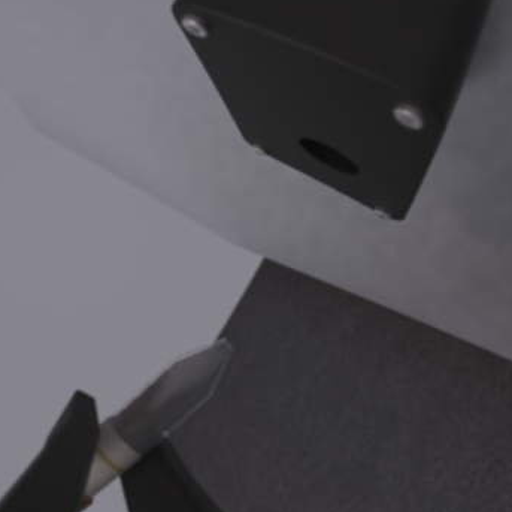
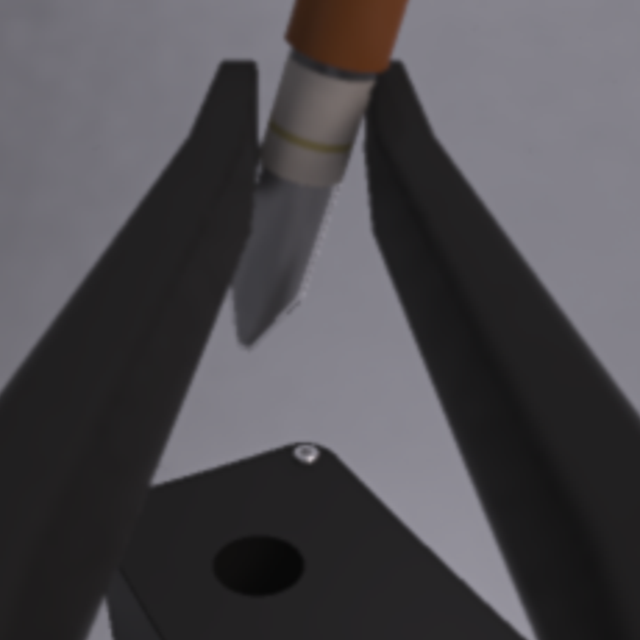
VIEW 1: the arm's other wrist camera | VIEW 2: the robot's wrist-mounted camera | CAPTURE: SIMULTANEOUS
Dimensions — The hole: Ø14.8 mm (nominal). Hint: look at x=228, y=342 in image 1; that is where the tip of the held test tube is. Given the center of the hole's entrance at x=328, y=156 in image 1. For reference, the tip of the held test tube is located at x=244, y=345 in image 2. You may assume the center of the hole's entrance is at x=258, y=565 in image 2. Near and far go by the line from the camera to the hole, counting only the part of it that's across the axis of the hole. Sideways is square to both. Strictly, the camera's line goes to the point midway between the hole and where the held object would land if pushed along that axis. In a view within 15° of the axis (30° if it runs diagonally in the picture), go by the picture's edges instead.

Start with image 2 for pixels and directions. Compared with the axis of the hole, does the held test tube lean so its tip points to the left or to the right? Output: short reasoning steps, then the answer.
Tip at x=244, y=345
50 mm back along its center line: x=344, y=22
If it were straight, that would be at x=234, y=8
The difference has a component of 110.0 px to the right
At about 7.96 px/mm, that's 110.0 / 7.96 = 13.8 mm
Its tail end leans asin(13.8 / 50) = 16° that way, so its tip points to the left
Final answer: Left
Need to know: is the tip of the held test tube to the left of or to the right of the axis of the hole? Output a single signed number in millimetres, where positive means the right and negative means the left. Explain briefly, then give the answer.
Tip at x=244, y=345, hole at x=258, y=565
Gap along the axis ≈ 44.8 mm
Pushed straight in, it lands at x=253, y=564
Its miss has a component of 4.7 px to the left
Scale that way ≈ 6.24 px/mm
Offset = 4.7 / 6.24 = 0.8 mm
Final answer: -0.8
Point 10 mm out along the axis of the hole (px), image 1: x=308, y=197
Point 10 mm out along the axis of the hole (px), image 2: x=256, y=522
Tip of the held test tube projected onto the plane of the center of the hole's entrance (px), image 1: x=331, y=158
